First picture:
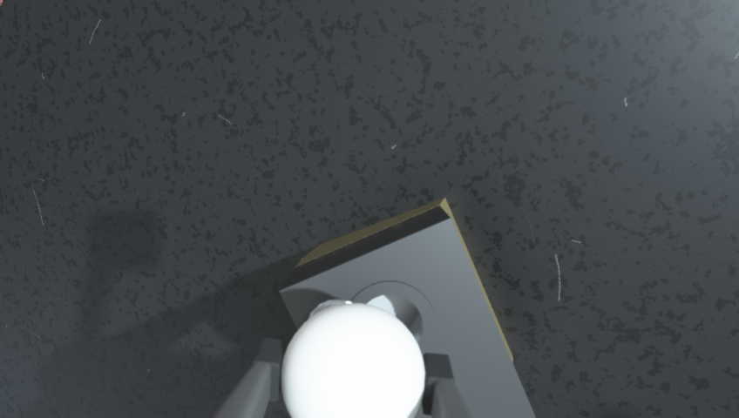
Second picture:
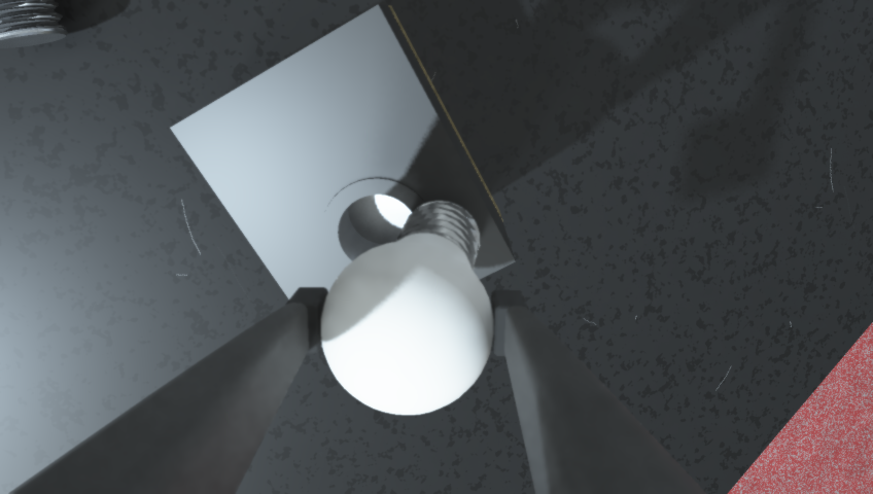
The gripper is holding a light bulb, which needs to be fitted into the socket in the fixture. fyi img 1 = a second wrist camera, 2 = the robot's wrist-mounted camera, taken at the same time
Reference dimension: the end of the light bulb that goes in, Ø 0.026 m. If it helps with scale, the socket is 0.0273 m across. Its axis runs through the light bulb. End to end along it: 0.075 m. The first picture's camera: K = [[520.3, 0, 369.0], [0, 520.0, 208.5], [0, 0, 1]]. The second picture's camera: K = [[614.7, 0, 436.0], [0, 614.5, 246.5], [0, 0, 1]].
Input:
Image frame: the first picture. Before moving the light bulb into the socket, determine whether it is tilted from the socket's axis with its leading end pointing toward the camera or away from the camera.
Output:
away
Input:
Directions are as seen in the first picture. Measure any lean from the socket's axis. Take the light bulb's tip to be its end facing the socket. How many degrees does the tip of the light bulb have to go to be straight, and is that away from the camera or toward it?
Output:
7°, toward the camera
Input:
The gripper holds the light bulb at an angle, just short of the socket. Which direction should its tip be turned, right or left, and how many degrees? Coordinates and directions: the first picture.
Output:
Right, 10 degrees
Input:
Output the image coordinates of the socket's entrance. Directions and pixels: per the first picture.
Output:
(390, 326)
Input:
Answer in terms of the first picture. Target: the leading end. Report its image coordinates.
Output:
(336, 329)
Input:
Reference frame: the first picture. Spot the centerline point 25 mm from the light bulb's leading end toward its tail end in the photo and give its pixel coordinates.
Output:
(343, 347)
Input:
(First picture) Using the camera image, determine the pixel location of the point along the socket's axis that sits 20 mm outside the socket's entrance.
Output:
(390, 345)
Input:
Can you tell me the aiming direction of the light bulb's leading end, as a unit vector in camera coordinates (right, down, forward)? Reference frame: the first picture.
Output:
[-0.16, -0.03, 0.99]
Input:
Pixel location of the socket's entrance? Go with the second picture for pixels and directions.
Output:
(378, 233)
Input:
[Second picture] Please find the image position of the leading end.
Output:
(442, 234)
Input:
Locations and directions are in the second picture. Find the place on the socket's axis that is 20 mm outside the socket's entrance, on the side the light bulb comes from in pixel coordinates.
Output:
(372, 255)
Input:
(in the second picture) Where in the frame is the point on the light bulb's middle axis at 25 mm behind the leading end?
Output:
(428, 271)
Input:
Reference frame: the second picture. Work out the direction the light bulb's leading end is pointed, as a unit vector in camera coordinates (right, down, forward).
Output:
[0.17, -0.45, 0.88]
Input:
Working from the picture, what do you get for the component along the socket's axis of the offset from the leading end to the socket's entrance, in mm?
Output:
4.7
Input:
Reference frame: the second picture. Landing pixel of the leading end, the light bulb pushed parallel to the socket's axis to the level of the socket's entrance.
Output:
(442, 229)
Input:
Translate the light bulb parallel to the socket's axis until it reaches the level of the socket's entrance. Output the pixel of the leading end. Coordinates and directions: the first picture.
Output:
(337, 325)
